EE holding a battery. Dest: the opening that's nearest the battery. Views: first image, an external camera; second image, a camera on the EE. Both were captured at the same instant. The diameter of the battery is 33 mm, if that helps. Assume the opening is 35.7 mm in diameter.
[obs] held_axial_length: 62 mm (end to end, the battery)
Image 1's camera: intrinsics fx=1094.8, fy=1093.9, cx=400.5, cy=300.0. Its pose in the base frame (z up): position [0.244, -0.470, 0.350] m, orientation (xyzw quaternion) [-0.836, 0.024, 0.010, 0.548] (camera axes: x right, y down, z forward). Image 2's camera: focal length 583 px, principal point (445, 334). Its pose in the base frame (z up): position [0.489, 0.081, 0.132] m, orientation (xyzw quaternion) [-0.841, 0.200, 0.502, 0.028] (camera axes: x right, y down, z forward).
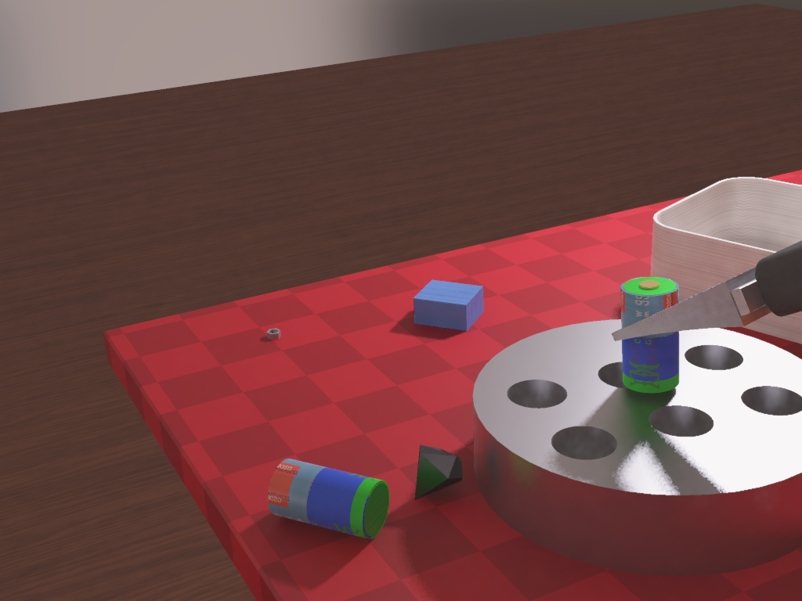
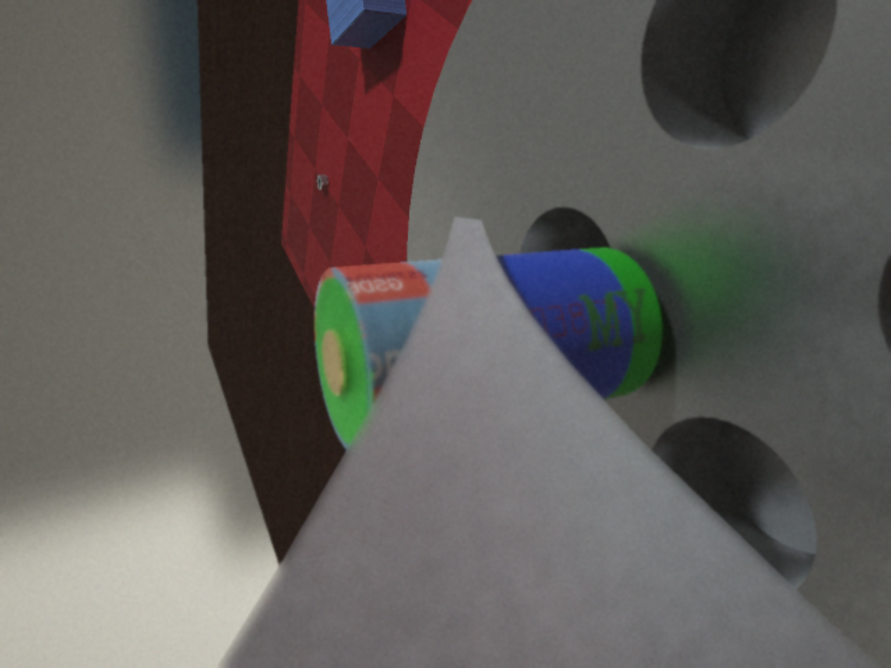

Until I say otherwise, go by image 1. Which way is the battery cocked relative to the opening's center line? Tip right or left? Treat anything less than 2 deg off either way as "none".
right

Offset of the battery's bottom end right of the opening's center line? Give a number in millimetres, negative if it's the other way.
13.9

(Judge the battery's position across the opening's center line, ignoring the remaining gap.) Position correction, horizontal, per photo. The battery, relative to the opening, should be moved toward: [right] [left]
Left

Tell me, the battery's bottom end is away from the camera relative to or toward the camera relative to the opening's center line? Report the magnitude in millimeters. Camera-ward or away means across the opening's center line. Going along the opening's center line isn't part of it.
12.1 mm toward

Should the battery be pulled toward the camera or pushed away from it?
pushed

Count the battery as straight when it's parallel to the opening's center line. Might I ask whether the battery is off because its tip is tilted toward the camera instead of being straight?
Yes

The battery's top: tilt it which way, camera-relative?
Toward the camera.
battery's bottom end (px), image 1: (650, 381)
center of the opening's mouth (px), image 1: (627, 374)
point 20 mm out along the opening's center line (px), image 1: (628, 345)
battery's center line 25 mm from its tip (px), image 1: (650, 343)
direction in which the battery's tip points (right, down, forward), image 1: [0.09, 0.93, 0.35]
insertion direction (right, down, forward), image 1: [0.04, 0.92, 0.40]
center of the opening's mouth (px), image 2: (562, 281)
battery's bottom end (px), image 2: (605, 322)
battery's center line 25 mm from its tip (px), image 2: (510, 336)
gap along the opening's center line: 2.8 mm
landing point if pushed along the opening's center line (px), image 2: (614, 320)
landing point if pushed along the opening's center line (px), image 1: (650, 385)
